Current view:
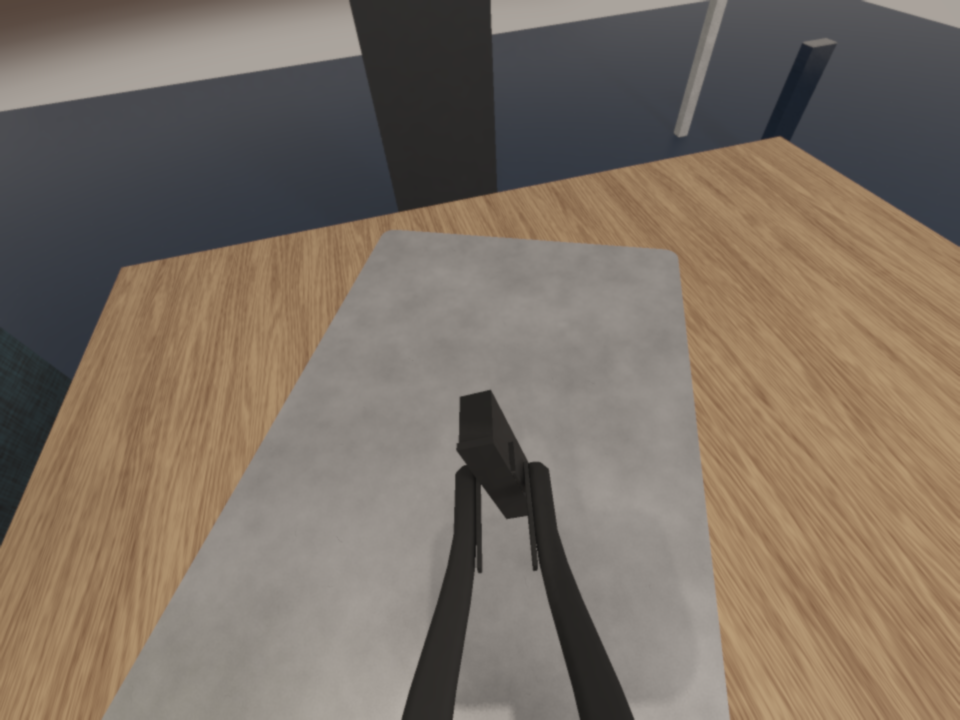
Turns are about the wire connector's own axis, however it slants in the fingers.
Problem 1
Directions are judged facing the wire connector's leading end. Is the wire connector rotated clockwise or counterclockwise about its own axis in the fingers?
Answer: Clockwise

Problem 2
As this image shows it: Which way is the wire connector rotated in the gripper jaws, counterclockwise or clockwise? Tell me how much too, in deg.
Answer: Counterclockwise, 15.4°

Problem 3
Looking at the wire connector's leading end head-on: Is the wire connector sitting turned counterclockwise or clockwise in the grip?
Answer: Clockwise

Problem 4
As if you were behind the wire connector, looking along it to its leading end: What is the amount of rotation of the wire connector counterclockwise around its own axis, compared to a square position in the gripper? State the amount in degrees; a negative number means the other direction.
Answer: +15.4
